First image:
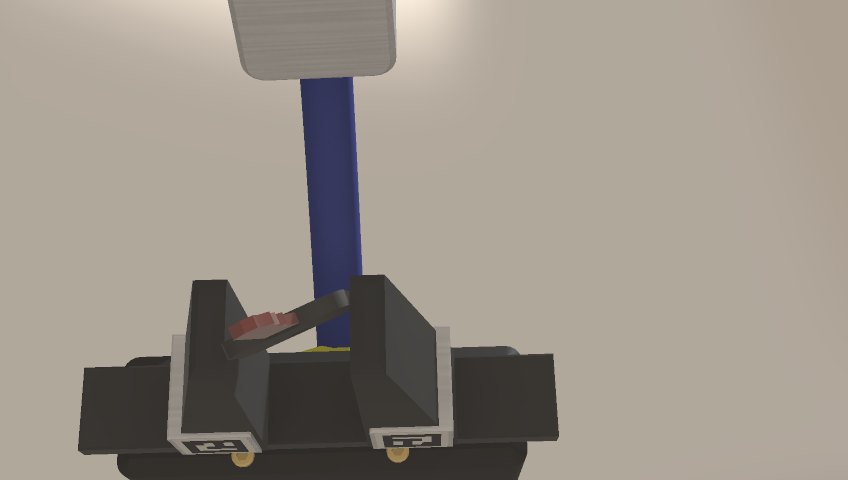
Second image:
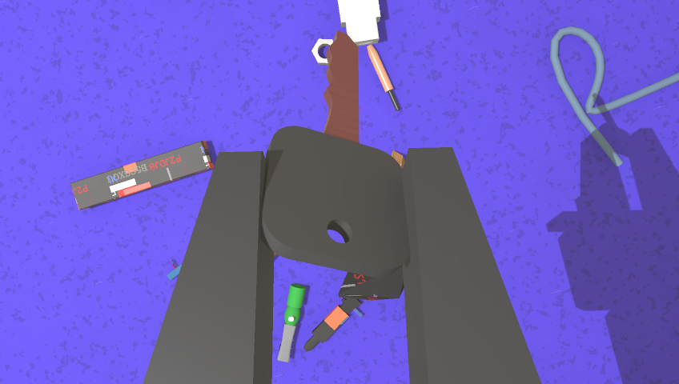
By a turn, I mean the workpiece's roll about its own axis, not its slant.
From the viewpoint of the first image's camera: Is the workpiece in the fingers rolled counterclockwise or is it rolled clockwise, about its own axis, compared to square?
counterclockwise
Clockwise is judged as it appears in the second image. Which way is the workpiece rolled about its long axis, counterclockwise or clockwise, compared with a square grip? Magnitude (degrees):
clockwise, 23°
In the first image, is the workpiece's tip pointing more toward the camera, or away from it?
toward
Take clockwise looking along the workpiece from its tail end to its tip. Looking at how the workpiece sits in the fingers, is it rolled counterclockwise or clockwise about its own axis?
clockwise
